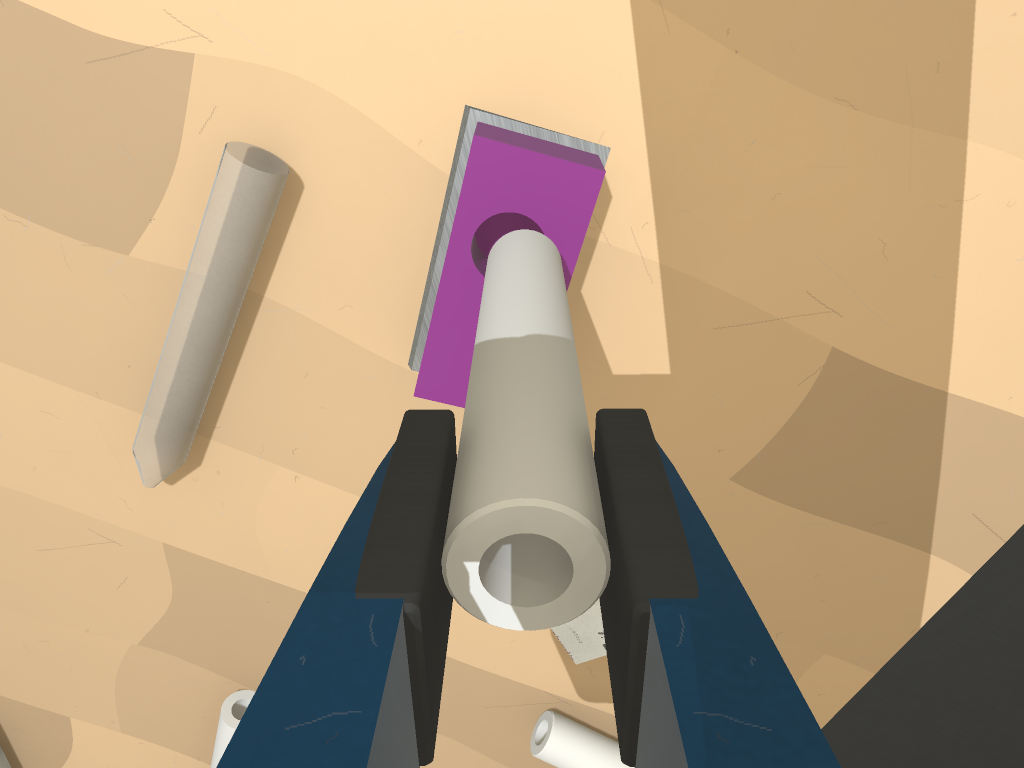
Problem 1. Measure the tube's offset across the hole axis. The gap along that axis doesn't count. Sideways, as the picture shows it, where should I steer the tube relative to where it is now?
Further left
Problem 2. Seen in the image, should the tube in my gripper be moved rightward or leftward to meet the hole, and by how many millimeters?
Leftward, 3 mm
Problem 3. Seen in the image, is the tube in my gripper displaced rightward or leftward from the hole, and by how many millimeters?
Rightward, 3 mm
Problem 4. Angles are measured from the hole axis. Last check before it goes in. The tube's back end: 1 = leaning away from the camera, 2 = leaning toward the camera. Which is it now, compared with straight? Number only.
2
